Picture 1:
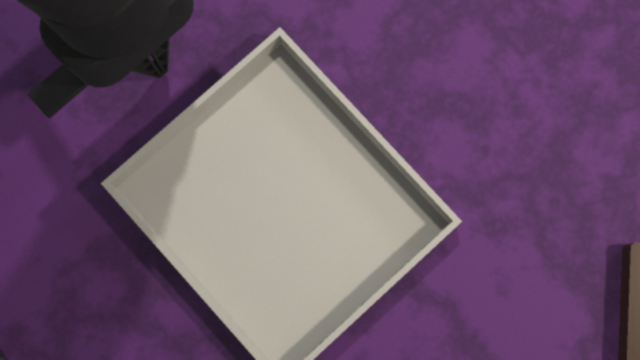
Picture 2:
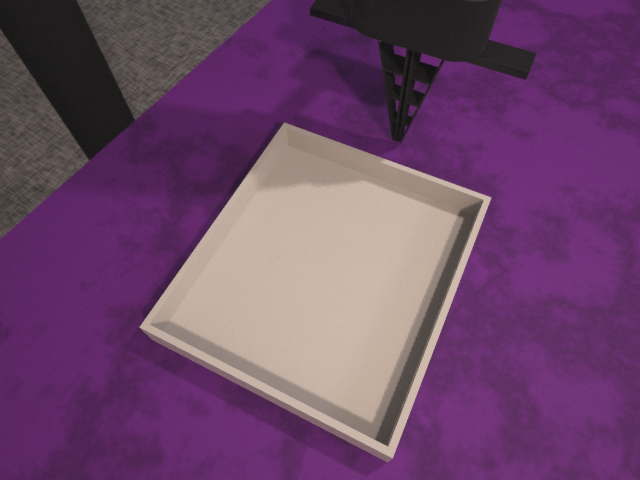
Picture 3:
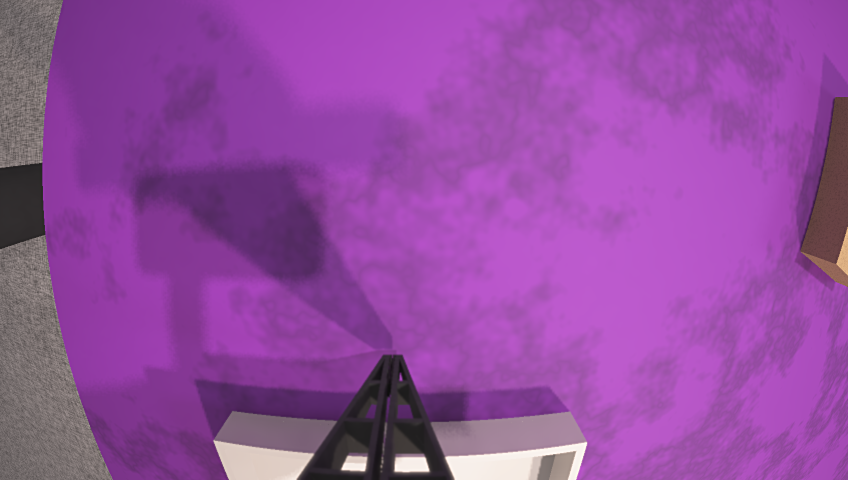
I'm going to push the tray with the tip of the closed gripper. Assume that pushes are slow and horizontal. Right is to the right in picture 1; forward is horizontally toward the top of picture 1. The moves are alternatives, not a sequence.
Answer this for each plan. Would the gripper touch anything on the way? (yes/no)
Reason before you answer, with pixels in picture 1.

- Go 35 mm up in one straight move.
Path of the gripper's tip: [161, 71] to [150, 57]
Height above the table: 6 mm to 41 mm
Nothing is in the way.
Answer: no

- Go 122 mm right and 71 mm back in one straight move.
Path of the gripper's tip: [161, 71] to [341, 176]
Height above the table: 6 mm to 6 mm
After 33 mm, a finger hits the tray at [205, 91].
Answer: yes

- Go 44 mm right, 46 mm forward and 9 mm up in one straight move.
Path of the gripper's tip: [161, 71] to [225, 2]
Height above the table: 6 mm to 15 mm
Nothing is in the way.
Answer: no
